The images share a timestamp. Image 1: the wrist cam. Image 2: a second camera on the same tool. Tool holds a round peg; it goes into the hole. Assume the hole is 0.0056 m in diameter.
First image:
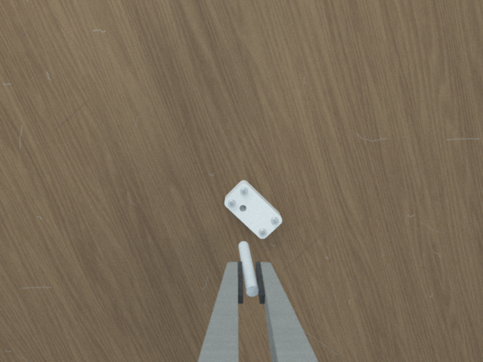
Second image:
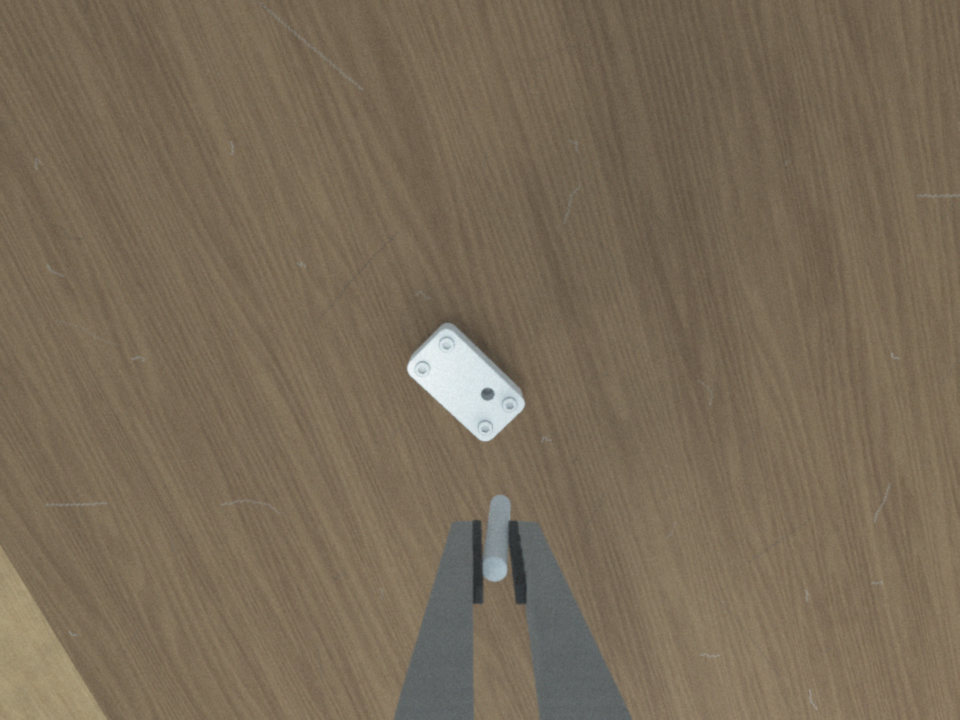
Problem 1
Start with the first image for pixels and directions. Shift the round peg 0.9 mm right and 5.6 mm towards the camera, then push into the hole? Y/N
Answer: No. That move goes the wrong way. Tilt the round peg's back end 4° left and 6° towards the camera, pivoting on its tip. Shift the round peg 0.9 mm right and 5.6 mm away from the camera. Then slide it straight in.
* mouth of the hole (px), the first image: [242, 208]
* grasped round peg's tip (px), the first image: [243, 245]
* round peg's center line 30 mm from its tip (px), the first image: [250, 280]
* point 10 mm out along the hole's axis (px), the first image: [243, 212]
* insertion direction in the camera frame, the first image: [-0.01, -0.22, 0.98]
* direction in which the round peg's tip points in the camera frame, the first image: [-0.10, -0.32, 0.94]
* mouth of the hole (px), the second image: [487, 394]
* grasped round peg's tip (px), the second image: [500, 504]
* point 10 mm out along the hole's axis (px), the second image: [488, 401]
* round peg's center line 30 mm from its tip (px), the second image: [495, 554]
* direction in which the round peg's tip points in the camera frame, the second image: [0.07, -0.13, 0.99]
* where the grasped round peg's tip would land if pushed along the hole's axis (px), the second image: [490, 407]
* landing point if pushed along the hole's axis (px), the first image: [241, 201]
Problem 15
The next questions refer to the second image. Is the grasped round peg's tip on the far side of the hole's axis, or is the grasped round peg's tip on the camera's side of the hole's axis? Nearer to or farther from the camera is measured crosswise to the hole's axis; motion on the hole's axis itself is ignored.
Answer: far side
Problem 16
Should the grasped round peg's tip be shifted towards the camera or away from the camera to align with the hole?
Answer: towards
